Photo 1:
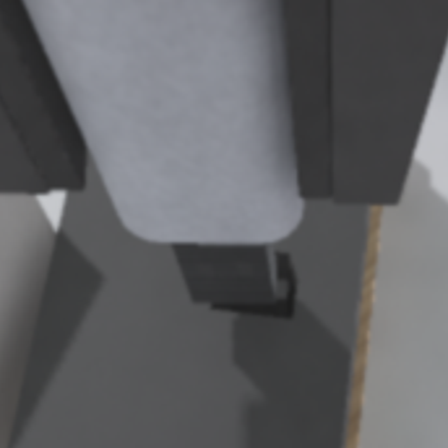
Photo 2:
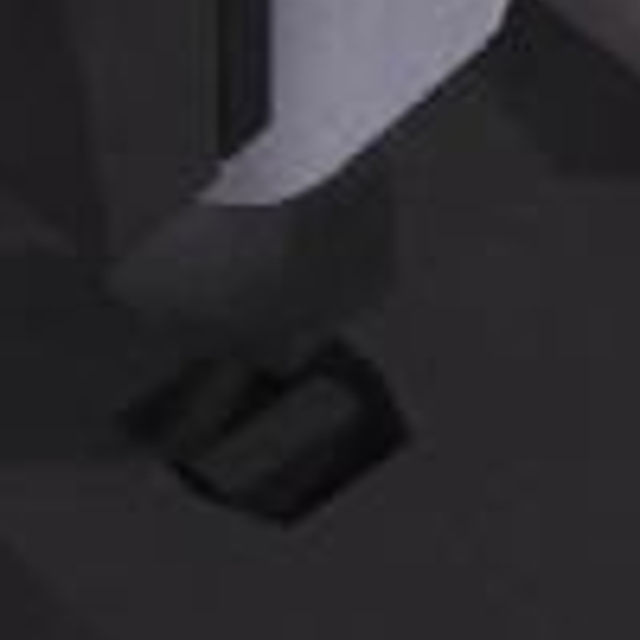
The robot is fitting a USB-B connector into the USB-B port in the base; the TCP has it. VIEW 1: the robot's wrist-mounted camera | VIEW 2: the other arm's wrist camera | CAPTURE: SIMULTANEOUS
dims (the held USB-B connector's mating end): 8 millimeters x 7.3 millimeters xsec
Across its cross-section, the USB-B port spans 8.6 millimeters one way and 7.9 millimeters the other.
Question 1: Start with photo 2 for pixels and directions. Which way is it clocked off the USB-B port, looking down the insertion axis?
Counterclockwise

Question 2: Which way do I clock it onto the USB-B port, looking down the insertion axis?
Clockwise

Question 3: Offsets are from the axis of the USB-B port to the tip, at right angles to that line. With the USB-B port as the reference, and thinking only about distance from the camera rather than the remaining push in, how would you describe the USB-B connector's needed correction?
Closer to the camera

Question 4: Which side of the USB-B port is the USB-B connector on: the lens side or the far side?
the far side

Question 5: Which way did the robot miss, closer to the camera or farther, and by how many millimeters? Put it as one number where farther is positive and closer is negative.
+3 mm
